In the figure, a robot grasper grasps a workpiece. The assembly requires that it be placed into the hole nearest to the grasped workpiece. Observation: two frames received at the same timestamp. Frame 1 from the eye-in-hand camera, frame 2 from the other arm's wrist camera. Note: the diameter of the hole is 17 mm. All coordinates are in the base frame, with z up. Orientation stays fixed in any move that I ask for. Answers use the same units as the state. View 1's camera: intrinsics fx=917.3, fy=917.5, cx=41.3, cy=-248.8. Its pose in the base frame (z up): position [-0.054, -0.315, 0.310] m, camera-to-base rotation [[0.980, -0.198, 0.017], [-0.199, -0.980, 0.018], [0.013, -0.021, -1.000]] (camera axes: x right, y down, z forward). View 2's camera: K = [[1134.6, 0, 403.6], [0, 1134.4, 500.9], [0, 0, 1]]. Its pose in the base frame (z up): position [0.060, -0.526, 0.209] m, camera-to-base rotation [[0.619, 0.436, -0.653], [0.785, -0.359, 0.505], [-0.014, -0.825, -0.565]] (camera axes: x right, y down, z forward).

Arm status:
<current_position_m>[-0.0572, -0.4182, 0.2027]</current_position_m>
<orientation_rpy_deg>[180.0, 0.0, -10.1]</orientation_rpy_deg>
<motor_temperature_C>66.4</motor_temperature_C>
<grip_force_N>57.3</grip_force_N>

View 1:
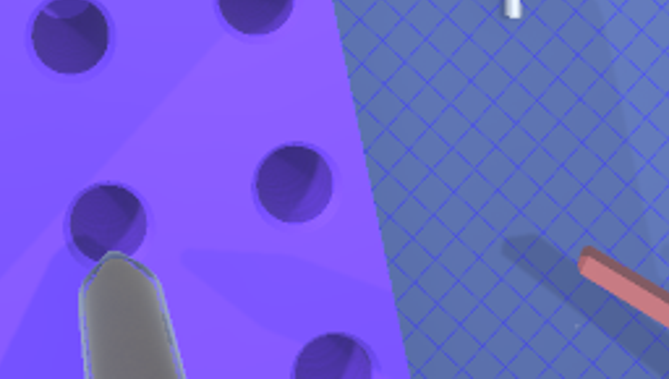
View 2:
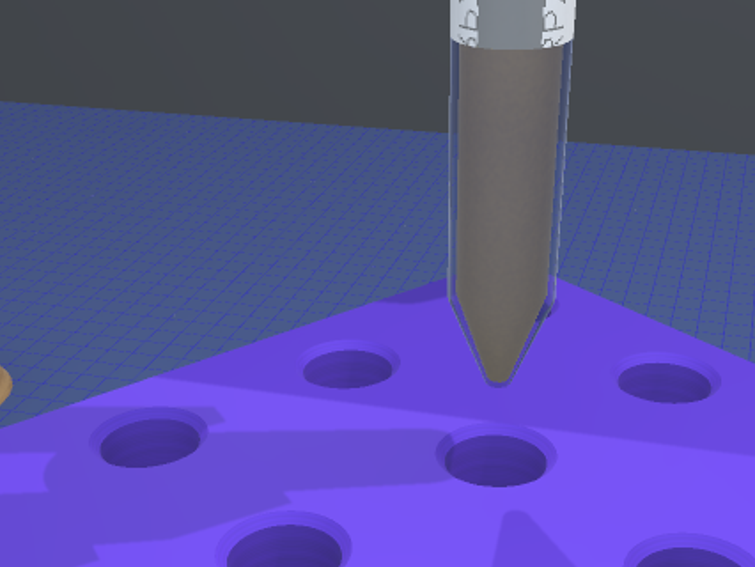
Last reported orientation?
[180.0, 0.0, -10.1]
